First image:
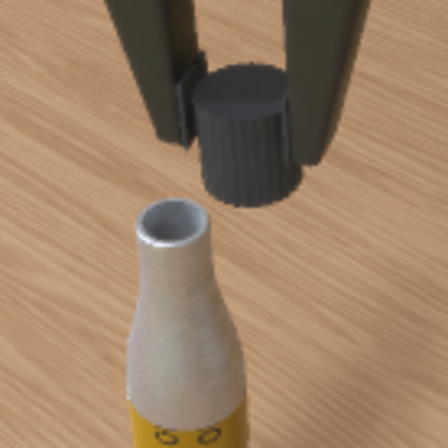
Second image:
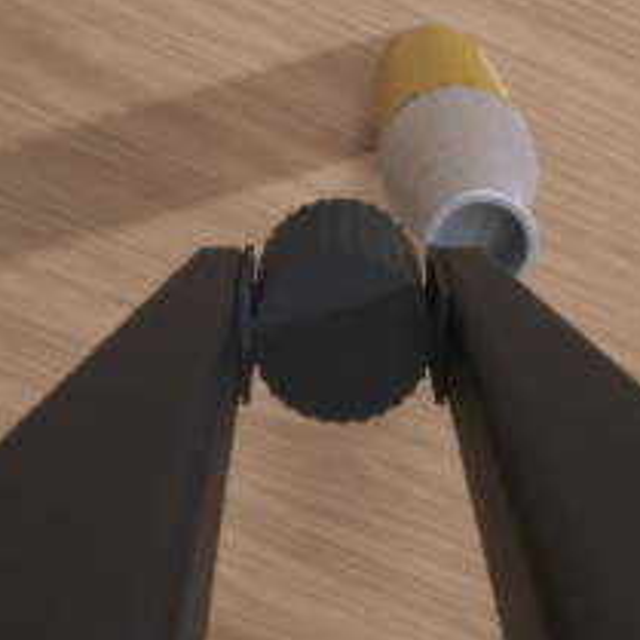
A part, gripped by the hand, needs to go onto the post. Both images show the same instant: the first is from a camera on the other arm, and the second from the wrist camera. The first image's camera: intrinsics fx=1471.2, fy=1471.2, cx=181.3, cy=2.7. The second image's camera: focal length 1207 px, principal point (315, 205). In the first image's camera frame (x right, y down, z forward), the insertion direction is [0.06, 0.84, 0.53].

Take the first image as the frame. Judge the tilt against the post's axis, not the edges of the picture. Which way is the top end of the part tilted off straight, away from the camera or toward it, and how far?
Away from the camera, 2 degrees

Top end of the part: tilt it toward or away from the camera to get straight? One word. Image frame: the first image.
toward

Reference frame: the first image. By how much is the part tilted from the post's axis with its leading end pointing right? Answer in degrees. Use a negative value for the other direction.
+1

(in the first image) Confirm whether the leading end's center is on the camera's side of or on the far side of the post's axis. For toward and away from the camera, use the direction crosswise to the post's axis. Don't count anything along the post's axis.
Camera's side

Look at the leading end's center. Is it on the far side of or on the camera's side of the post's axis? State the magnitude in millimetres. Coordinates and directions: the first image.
Camera's side, 9.0 mm
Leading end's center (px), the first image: (252, 176)
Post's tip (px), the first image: (172, 220)
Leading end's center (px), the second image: (338, 274)
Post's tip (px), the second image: (481, 246)
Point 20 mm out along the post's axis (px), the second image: (498, 301)
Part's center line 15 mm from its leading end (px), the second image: (341, 325)
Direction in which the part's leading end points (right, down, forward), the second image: [0.00, -0.30, 0.95]
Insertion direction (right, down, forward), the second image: [0.04, -0.28, 0.96]
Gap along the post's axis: 17.0 mm
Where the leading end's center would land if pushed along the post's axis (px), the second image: (341, 230)
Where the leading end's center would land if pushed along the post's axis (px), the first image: (256, 246)

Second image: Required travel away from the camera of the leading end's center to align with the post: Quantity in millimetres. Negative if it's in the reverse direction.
+4.5
